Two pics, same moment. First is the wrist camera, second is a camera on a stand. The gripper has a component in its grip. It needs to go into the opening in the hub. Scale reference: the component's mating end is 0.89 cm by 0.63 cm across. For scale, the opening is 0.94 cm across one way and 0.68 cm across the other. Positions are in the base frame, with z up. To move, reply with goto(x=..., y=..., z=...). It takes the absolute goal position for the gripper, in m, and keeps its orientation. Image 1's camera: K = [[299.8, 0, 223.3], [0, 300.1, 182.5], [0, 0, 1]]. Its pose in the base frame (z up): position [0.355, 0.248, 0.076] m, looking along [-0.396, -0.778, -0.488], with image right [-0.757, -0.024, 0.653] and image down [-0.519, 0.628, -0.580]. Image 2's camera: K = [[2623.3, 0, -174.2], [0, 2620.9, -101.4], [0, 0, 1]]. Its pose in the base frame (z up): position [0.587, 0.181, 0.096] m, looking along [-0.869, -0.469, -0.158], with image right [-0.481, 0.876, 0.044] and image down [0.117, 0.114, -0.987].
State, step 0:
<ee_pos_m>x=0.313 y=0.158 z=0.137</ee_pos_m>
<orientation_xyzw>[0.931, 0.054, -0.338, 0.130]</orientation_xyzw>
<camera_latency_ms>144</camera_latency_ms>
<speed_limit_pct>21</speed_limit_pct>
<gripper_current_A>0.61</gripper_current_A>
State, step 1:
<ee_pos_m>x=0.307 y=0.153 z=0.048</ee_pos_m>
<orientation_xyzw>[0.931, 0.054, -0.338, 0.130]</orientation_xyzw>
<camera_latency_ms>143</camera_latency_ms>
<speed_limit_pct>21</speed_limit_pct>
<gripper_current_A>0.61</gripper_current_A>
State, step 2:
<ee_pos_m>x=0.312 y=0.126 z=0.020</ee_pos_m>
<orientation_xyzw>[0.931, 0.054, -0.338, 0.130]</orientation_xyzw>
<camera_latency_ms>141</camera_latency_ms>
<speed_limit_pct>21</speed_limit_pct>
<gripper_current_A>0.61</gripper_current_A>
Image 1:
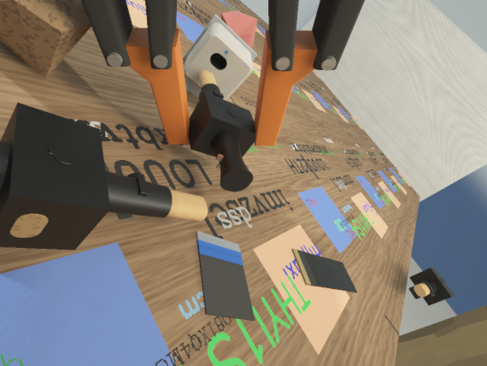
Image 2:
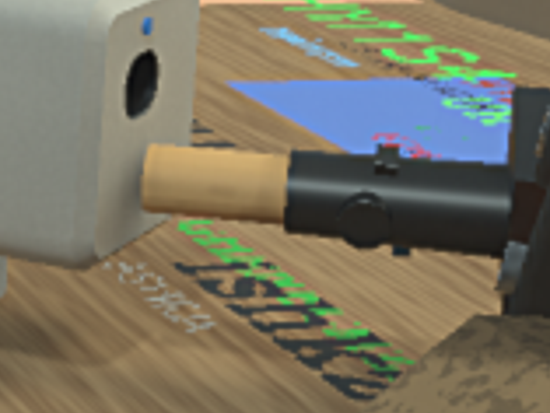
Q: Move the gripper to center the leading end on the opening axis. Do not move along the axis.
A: goto(x=0.312, y=0.126, z=0.030)

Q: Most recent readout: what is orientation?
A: [0.931, 0.054, -0.338, 0.130]

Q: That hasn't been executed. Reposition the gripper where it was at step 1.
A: goto(x=0.307, y=0.153, z=0.048)
